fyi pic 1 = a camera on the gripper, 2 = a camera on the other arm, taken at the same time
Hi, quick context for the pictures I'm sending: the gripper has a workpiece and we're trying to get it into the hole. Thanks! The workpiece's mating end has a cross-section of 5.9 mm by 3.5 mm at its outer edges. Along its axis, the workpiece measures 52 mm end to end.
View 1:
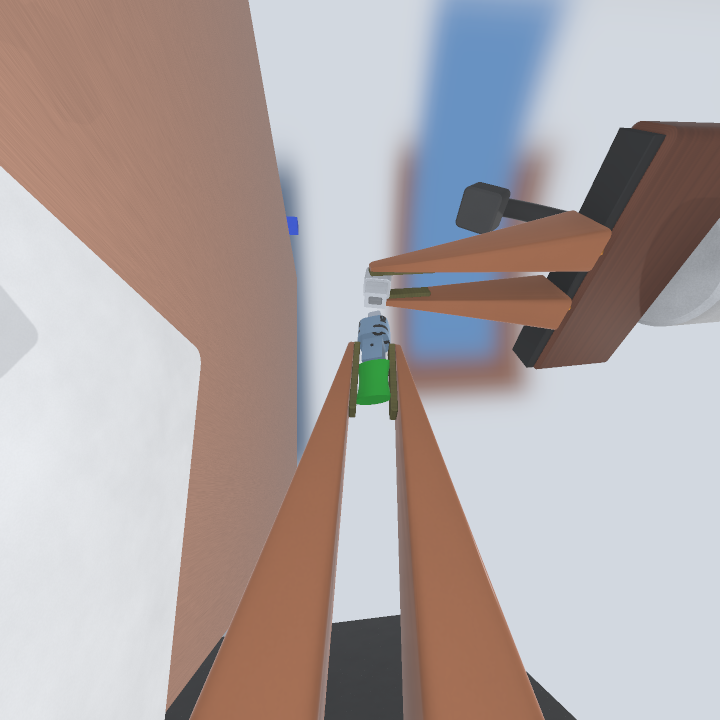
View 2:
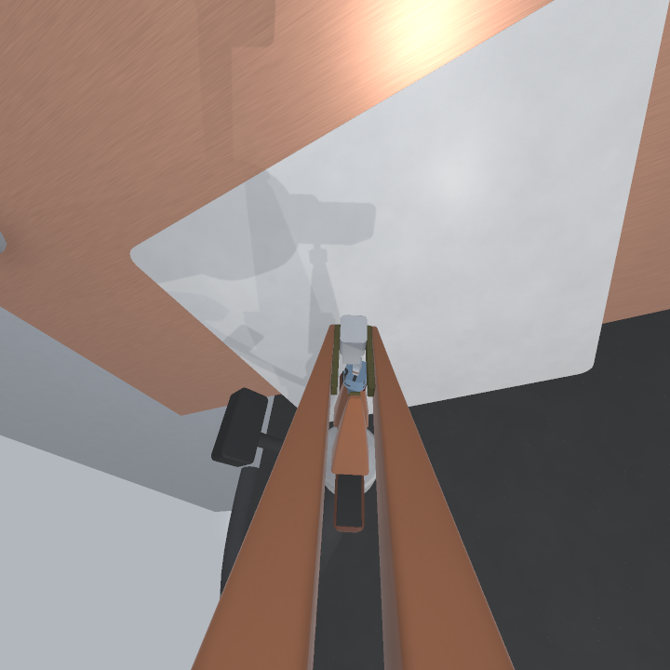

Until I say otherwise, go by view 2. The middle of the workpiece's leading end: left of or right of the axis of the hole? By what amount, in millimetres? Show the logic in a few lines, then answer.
Leading end at (357, 360), hole at (351, 354)
Gap along the axis ≈ 6.0 mm
Pushed straight in, it lands at (358, 355)
Its miss has a component of 7.4 px right
Scale that way ≈ 2.04 px/mm
Offset = 7.4 / 2.04 = 3.6 mm
Answer: Right, 3.6 mm
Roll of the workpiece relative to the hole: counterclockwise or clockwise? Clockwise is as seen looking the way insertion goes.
Counterclockwise
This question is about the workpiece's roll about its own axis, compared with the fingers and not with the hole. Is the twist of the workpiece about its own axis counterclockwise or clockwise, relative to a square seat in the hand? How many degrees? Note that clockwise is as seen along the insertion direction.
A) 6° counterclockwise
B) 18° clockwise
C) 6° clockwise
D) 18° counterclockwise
D
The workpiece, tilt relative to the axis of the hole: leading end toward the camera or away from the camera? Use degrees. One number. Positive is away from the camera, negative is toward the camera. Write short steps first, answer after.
Leading end at (357, 360)
30 mm back along its center line: (355, 386)
If it were straight, that would be at (354, 383)
The difference has a component of 3.0 px toward the camera
At about 1.58 px/mm, that's 3.0 / 1.58 = 1.9 mm
Its back end leans asin(1.9 / 30) = 4° that way, so its leading end points away from the camera
Answer: 4
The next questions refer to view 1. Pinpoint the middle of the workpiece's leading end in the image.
(374, 314)
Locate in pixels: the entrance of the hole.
(375, 300)
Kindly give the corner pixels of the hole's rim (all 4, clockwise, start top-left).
(368, 296), (382, 297), (381, 305), (368, 303)
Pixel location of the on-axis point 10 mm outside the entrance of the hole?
(373, 312)
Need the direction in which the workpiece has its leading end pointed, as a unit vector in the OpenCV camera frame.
[0.05, -0.70, 0.72]
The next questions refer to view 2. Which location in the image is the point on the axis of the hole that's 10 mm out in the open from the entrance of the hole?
(350, 363)
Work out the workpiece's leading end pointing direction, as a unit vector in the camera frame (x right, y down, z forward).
[-0.02, -0.57, -0.82]
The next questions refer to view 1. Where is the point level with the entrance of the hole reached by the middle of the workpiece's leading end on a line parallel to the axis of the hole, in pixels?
(375, 307)
